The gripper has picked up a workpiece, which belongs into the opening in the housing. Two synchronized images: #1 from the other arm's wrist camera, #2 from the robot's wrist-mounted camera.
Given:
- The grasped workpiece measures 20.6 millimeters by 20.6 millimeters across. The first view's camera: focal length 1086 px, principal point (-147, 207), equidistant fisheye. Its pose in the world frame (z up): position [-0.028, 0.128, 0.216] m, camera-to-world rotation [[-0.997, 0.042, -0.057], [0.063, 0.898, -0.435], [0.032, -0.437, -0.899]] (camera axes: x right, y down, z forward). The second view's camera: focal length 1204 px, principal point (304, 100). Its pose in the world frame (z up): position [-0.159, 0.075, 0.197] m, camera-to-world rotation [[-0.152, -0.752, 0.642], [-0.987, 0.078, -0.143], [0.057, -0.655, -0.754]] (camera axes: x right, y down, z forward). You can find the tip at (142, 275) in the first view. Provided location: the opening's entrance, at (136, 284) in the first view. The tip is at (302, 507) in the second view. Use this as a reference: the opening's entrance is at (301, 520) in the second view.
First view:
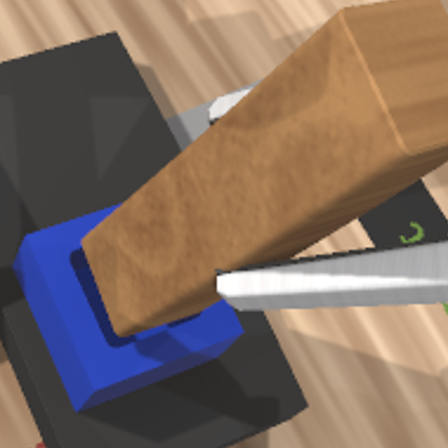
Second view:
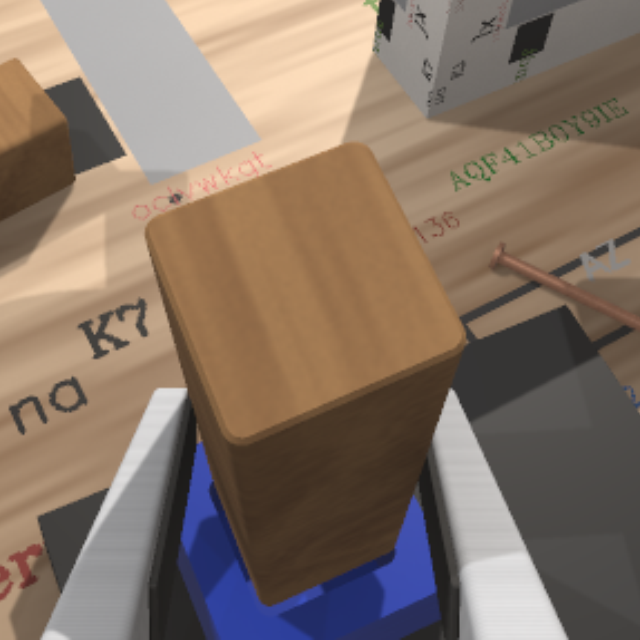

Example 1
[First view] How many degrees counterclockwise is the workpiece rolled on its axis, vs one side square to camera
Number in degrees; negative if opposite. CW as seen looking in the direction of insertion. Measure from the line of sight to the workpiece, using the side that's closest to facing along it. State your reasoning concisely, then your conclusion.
Across its tip, its midline runs from (123, 228) to (160, 323)
Square to the camera, that would run from (113, 233) to (171, 317)
So it's rolled about 16° clockwise
Answer: -16

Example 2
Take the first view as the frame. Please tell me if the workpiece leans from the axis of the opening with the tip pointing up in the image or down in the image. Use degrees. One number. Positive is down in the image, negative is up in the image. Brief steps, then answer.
Tip at (142, 275)
50 mm back along its center line: (284, 173)
If it were straight, that would be at (229, 148)
The difference has a component of 21.5 px down in the image
At about 5.93 px/mm, that's 21.5 / 5.93 = 3.6 mm
Its back end leans asin(3.6 / 50) = 4° that way, so its tip points up in the image
Answer: -4

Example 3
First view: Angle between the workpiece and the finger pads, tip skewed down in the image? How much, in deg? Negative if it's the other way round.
0

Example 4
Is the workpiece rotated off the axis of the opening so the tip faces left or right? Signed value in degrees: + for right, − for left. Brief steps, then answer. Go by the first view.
Tip at (142, 275)
50 mm back along its center line: (284, 173)
If it were straight, that would be at (229, 148)
The difference has a component of 52.8 px right
At about 5.96 px/mm, that's 52.8 / 5.96 = 8.9 mm
Its back end leans asin(8.9 / 50) = 10° that way, so its tip points left
Answer: -10

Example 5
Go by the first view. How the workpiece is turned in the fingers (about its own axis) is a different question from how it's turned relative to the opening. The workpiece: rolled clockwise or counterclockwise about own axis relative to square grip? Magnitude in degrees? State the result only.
counterclockwise, 23°

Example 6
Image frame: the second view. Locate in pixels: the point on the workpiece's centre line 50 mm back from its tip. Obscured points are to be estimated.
(302, 405)

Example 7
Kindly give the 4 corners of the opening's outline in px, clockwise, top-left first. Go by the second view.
(204, 482), (335, 429), (400, 558), (262, 621)

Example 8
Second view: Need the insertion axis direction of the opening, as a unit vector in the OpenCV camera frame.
[-0.06, 0.65, 0.75]

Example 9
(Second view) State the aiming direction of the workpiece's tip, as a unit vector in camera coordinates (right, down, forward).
[0.00, 0.51, 0.86]

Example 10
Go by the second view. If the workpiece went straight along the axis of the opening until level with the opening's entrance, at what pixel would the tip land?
(301, 520)

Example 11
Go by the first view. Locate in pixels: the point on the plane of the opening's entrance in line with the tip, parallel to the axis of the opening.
(136, 284)

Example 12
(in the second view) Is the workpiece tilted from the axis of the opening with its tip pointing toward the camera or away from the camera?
away

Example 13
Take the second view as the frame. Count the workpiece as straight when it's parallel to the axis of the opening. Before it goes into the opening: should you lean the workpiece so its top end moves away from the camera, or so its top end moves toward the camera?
away
